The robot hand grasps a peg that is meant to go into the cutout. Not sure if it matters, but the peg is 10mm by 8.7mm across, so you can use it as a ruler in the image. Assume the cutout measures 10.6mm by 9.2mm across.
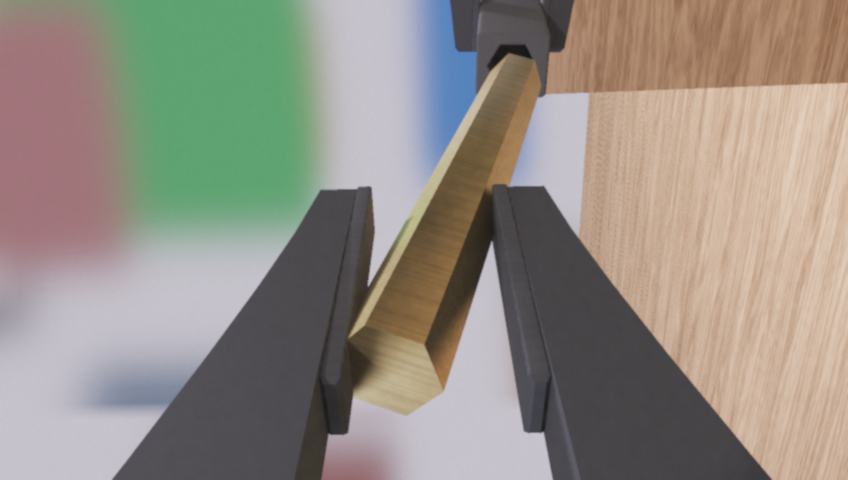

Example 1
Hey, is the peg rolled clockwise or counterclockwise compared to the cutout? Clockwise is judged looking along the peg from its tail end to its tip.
Clockwise

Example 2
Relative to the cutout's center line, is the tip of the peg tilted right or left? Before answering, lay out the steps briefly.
Tip at (515, 78)
50 mm back along its center line: (461, 202)
If it were straight, that would be at (526, 209)
The difference has a component of 64.2 px left
At about 8.25 px/mm, that's 64.2 / 8.25 = 7.8 mm
Its tail end leans asin(7.8 / 50) = 9° that way, so its tip points right
So: Right

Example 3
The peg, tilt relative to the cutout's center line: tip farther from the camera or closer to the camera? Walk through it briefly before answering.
Tip at (515, 78)
50 mm back along its center line: (461, 202)
If it were straight, that would be at (526, 209)
The difference has a component of 9.9 px closer to the camera
At about 7.17 px/mm, that's 9.9 / 7.17 = 1.4 mm
Its tail end leans asin(1.4 / 50) = 2° that way, so its tip points farther from the camera
So: Farther

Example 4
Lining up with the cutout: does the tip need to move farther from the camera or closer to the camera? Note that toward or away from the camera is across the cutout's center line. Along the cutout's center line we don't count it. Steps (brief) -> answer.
Tip at (515, 78), cutout at (512, 66)
Gap along the axis ≈ 18.3 mm
Pushed straight in, it lands at (513, 52)
Its miss has a component of 14.0 px closer to the camera
Scale that way ≈ 4.62 px/mm
Offset = 14.0 / 4.62 = 3.0 mm
So: Farther

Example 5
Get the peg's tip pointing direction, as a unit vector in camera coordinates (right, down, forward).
[0.26, -0.51, 0.82]
